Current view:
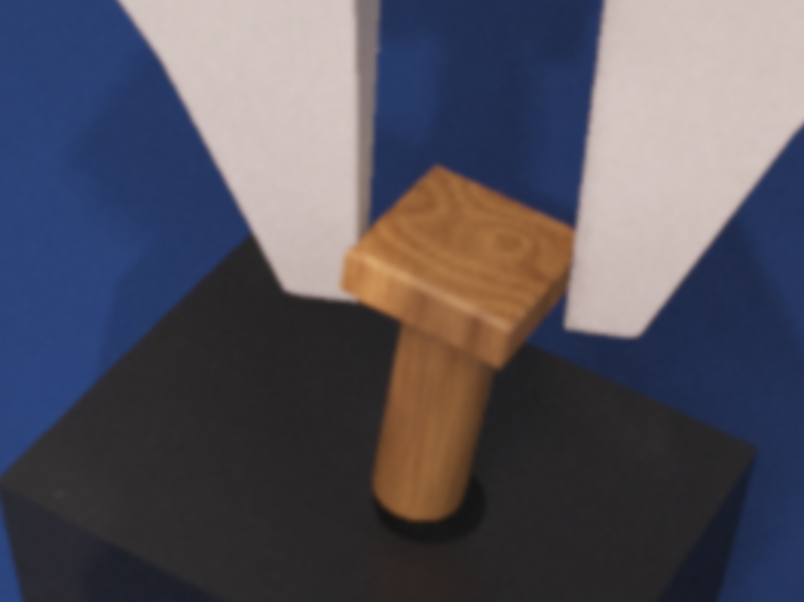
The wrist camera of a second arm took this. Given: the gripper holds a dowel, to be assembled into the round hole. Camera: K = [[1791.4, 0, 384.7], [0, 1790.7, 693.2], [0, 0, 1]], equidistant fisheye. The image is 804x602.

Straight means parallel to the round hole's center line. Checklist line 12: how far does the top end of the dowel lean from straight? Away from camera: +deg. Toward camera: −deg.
2°
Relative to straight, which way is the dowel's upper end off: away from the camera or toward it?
Its upper end is off away from the camera.
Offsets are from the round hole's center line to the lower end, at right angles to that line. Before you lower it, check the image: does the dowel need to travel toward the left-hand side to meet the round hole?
No
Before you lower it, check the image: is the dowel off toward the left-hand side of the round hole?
Yes
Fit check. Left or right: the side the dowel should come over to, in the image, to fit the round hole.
Right
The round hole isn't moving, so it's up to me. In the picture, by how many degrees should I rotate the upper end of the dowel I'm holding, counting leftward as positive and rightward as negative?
6°
